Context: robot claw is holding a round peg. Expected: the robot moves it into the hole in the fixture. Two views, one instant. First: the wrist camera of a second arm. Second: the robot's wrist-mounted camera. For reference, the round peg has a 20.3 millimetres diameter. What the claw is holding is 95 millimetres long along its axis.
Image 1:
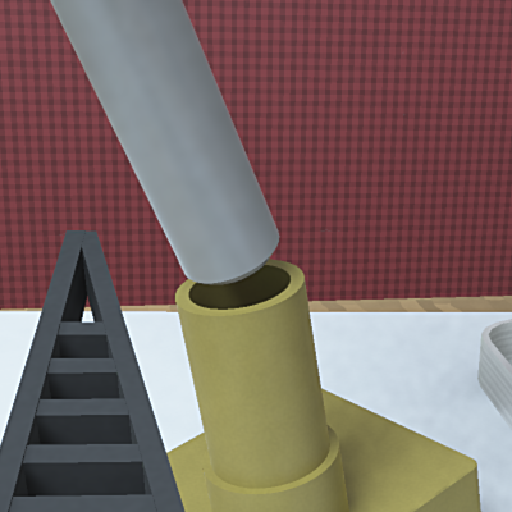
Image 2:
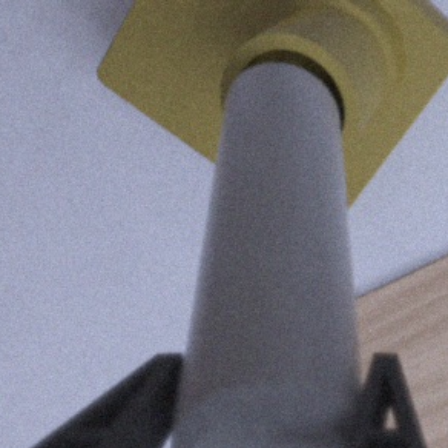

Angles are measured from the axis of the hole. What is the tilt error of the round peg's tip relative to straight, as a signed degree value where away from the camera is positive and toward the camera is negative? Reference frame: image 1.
+8°
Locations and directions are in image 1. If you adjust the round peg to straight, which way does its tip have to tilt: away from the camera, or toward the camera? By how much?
Toward the camera, 8 degrees
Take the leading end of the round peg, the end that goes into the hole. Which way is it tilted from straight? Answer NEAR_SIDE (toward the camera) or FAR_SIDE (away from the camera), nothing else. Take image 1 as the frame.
FAR_SIDE
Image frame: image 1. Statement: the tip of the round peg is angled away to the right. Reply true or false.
true
